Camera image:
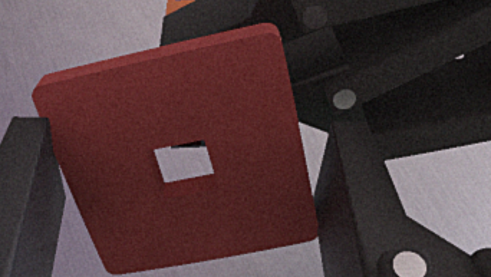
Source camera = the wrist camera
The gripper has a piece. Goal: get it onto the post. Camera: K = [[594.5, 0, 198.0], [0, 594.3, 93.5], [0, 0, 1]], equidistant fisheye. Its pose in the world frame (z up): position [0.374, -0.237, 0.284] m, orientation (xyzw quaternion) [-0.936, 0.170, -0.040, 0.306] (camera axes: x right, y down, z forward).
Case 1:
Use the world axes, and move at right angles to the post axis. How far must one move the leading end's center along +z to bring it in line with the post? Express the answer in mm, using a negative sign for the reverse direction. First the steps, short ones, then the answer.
Move right ≈ 0.8 mm, along [0.94, -0.35, -0.06]
Move to the far side ≈ 0.0 mm, along [-0.18, -0.34, -0.92]
z: 0.8 × -0.06 + 0.0 × -0.92 = 0.0 mm
So: 0.0

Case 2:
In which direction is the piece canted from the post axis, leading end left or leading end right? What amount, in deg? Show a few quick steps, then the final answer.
Leading end at (184, 154)
10 mm back along its center line: (181, 186)
If it were straight, that would be at (183, 192)
The difference has a component of 2.4 px left
At about 6.25 px/mm, that's 2.4 / 6.25 = 0.4 mm
Its back end leans asin(0.4 / 10) = 2° that way, so its leading end points right
So: 2 degrees right

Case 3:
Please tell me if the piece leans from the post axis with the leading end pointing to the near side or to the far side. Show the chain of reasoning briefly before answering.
If it were straight, the piece would be seen about 37° from end-on
It's seen about 31° from end-on
Its back end leans 37 - 31 = 6° to the near side, so its leading end points to the far side
So: Far side

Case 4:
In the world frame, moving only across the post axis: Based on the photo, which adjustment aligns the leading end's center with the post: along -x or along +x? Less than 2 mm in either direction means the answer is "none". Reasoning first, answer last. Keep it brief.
Move right ≈ 0.8 mm, along [0.94, -0.35, -0.06]
Move to the far side ≈ 0.0 mm, along [-0.18, -0.34, -0.92]
x: 0.8 × 0.94 + 0.0 × -0.18 = 0.8 mm
So: none

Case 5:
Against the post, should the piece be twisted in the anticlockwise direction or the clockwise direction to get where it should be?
clockwise

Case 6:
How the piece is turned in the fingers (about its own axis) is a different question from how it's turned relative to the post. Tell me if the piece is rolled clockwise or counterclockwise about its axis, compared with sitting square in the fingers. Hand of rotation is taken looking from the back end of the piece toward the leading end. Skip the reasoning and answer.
Counterclockwise

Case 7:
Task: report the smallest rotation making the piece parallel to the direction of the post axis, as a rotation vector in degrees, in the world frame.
[6, -1, 2]

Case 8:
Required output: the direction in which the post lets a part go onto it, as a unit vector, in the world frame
[0.30, 0.87, -0.38]

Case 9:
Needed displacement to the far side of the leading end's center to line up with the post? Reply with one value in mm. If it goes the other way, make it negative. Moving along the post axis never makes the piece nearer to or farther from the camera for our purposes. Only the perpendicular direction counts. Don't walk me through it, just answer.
0.0

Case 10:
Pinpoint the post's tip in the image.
(189, 136)

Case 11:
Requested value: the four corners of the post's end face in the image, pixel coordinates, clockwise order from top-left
(176, 127), (200, 126), (201, 145), (178, 146)

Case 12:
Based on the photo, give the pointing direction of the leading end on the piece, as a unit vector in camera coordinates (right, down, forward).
[0.03, -0.43, 0.90]

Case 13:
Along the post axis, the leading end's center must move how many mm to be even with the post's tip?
5.3 mm

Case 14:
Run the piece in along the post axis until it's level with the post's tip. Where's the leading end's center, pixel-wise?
(184, 136)
